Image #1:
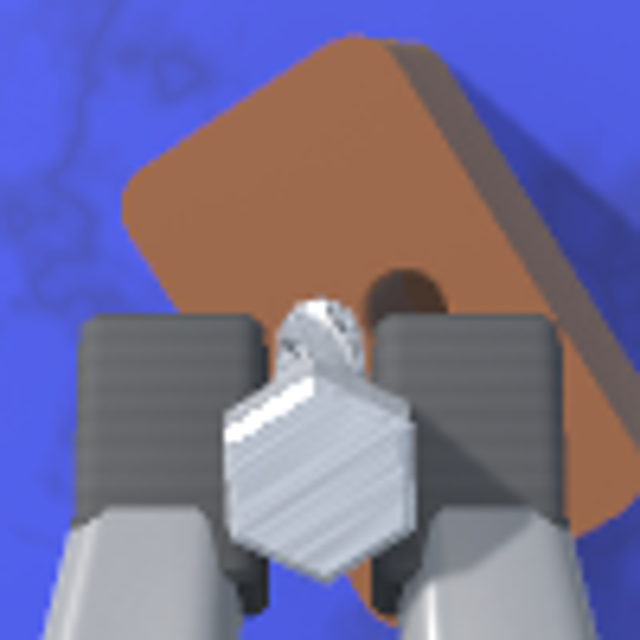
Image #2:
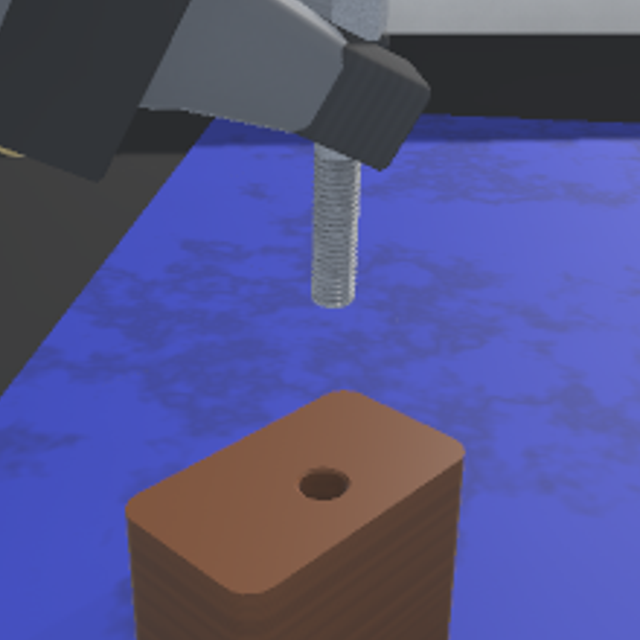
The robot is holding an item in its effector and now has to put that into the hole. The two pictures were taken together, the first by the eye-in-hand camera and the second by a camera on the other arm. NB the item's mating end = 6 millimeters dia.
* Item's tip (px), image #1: (320, 338)
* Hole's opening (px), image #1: (406, 314)
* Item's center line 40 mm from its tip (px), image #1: (320, 470)
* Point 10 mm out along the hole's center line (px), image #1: (391, 329)
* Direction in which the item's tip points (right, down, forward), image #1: [0.00, -0.22, 0.97]
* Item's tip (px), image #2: (332, 296)
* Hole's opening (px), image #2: (322, 483)
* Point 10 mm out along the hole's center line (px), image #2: (323, 423)
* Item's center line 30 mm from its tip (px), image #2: (340, 86)
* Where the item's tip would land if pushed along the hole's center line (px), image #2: (329, 470)
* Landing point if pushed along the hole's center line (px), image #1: (373, 293)
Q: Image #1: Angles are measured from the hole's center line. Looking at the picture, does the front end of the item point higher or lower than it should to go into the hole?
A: higher
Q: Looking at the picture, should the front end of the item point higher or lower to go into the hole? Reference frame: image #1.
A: lower
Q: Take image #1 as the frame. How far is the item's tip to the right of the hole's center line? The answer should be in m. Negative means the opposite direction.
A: -0.0028
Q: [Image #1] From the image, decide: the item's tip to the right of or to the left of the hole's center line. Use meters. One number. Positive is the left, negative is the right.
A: 0.0028
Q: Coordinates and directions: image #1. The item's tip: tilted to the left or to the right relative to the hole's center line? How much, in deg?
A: Left, 9°
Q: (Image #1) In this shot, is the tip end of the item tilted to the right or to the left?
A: It's tilted to the left.
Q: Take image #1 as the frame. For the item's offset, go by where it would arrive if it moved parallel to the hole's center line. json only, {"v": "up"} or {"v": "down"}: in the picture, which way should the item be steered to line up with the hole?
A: {"v": "down"}
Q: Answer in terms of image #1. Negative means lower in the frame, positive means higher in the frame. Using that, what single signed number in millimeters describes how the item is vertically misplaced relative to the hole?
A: +1.7 mm
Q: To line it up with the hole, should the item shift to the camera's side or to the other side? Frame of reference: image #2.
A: the camera's side
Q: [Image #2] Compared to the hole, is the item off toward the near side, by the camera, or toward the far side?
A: Toward the far side, 3.1 mm.
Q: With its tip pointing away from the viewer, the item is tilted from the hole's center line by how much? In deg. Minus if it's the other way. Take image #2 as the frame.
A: 9
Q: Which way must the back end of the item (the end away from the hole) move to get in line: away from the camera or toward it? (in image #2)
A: Away from the camera
